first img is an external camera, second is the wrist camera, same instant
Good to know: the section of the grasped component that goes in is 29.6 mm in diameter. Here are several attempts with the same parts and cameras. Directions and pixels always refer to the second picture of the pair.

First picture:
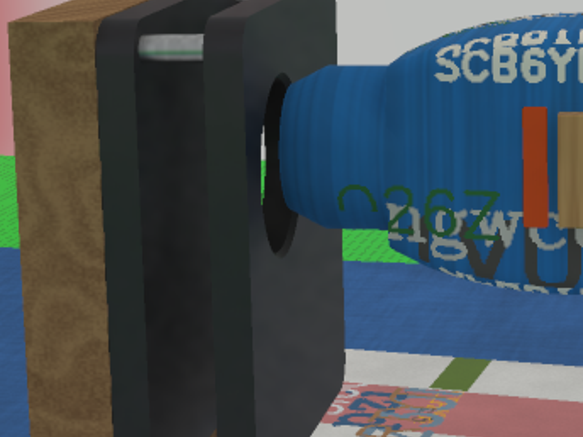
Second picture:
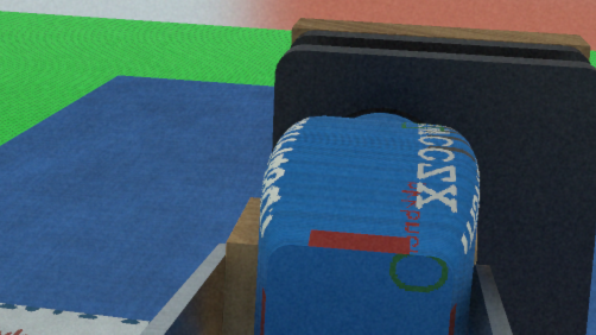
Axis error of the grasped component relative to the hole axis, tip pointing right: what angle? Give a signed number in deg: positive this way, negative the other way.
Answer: 0

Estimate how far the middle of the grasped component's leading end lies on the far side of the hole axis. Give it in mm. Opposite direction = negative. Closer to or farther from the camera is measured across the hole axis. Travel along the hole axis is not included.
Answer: -3

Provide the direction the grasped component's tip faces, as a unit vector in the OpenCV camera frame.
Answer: [0.03, -0.14, 0.99]

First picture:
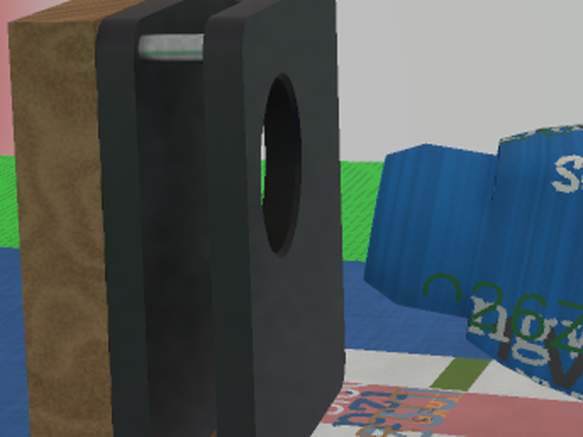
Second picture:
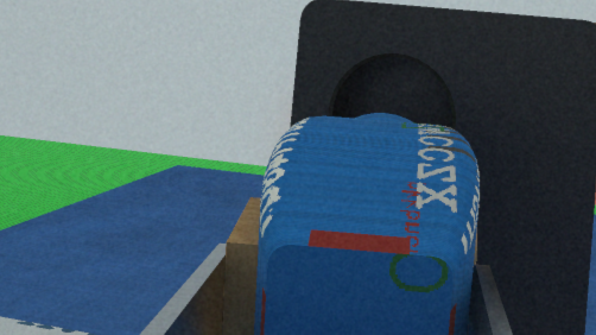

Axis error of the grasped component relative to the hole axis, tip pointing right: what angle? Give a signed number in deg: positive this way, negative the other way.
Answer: -5

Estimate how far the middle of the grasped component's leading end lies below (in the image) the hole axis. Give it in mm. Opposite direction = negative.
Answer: 10

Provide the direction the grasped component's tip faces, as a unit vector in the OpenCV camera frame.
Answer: [0.03, -0.14, 0.99]

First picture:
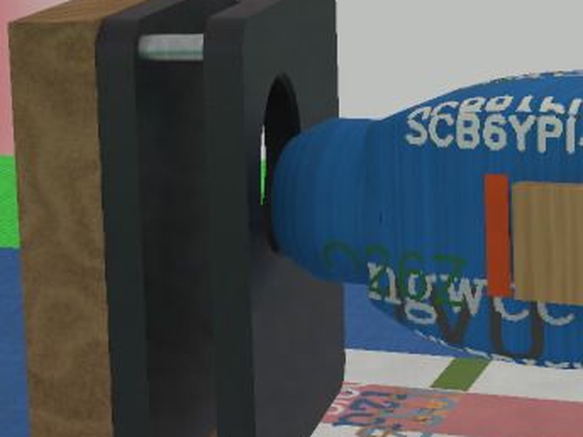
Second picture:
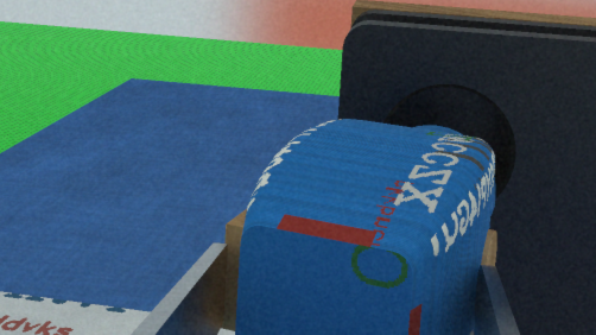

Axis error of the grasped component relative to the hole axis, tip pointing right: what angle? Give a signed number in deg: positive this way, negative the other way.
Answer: 14

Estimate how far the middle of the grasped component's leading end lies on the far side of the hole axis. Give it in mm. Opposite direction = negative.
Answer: 5

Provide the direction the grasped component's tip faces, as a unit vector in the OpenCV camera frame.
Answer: [0.27, -0.08, 0.96]

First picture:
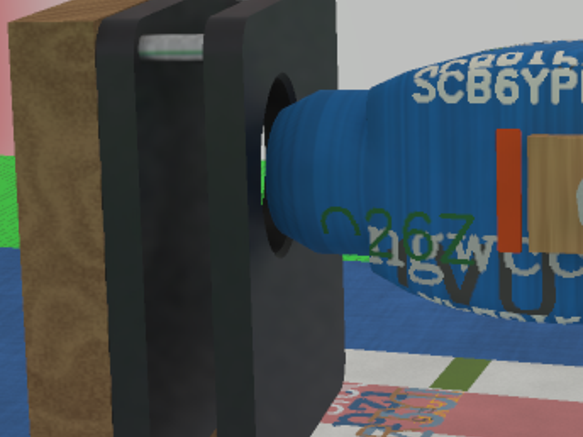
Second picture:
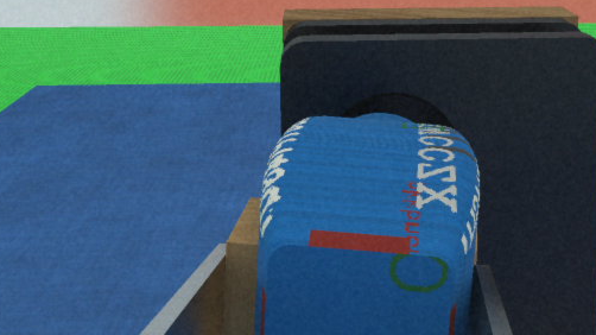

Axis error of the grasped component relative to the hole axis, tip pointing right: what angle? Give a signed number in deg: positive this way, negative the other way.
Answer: 7

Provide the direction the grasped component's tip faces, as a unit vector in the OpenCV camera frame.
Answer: [0.03, -0.14, 0.99]

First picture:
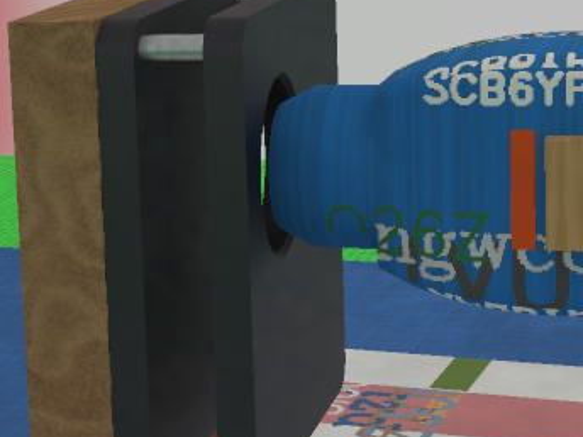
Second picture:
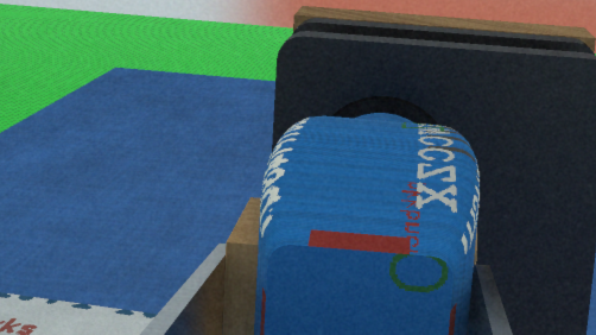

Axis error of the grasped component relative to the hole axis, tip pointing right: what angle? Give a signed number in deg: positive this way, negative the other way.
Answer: 0

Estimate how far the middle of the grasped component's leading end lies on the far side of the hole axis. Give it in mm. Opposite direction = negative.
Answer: 0

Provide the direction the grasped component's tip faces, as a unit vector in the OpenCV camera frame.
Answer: [0.03, -0.14, 0.99]
